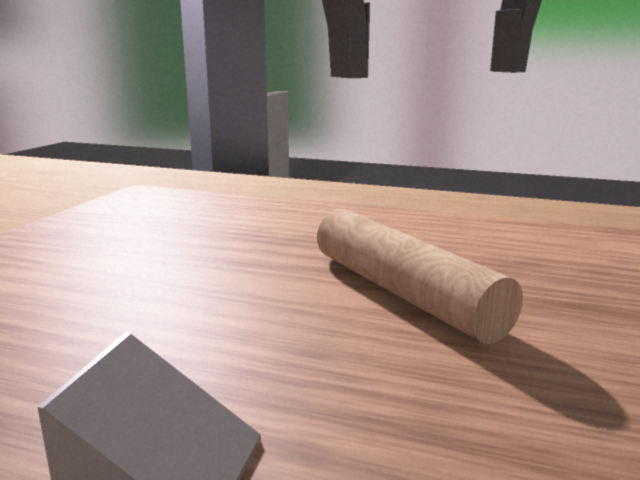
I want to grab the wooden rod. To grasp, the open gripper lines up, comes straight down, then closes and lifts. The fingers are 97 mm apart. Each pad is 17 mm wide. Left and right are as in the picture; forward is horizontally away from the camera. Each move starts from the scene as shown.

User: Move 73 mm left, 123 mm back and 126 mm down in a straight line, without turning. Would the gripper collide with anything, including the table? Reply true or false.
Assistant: true

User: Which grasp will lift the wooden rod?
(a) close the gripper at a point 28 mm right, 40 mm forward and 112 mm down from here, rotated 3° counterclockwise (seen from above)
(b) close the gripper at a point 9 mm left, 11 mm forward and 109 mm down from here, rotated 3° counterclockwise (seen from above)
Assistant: (b)

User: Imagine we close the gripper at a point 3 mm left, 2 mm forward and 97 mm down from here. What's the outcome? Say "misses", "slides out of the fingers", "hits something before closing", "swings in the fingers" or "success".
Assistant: slides out of the fingers
